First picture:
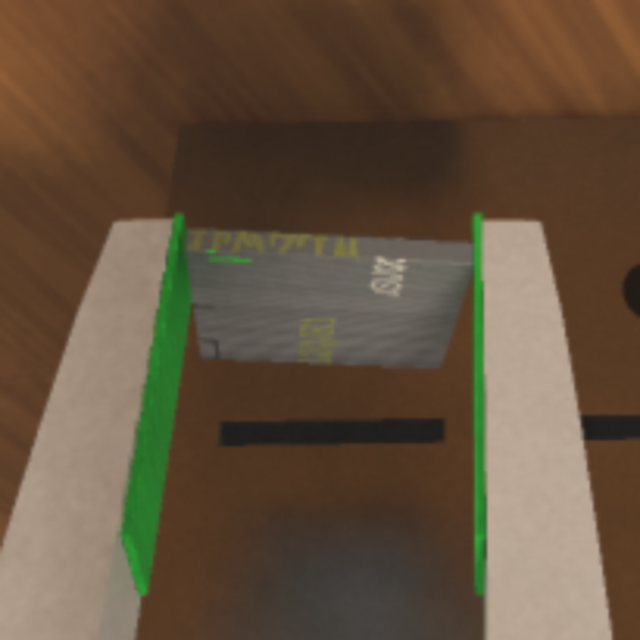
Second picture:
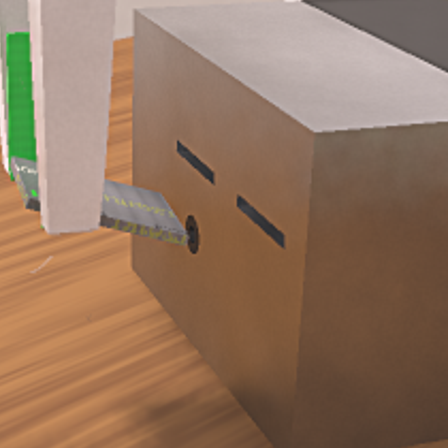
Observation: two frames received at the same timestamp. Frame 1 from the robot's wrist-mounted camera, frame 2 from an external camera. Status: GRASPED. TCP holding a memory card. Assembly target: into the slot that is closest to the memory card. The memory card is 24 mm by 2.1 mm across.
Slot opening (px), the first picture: [331, 432]
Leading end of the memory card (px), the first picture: [322, 353]
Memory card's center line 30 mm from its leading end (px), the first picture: [331, 253]
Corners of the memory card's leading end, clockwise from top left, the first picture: [203, 338], [440, 348], [440, 369], [201, 358]
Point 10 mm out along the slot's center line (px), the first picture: [326, 381]
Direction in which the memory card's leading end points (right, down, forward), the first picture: [-0.10, 0.49, 0.87]
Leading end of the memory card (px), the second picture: [173, 218]
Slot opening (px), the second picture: [260, 220]
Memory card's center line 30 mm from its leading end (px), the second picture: [28, 183]
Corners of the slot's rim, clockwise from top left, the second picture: [237, 193], [285, 235], [284, 249], [236, 206]
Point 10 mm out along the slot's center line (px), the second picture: [214, 225]
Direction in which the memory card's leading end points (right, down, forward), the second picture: [0.92, 0.19, 0.34]
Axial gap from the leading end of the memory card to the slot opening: 19 mm
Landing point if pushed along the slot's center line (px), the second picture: [260, 209]
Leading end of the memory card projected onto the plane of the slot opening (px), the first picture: [332, 450]
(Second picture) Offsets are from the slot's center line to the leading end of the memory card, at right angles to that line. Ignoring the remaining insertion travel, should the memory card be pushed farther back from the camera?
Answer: Yes.
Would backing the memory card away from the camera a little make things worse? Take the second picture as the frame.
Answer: No
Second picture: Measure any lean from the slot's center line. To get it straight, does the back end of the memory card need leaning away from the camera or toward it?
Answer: Away from the camera
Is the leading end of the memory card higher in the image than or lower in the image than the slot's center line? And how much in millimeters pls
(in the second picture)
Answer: Higher, 2 mm
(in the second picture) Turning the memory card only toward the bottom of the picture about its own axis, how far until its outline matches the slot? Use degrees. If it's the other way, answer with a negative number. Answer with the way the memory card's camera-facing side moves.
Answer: -1
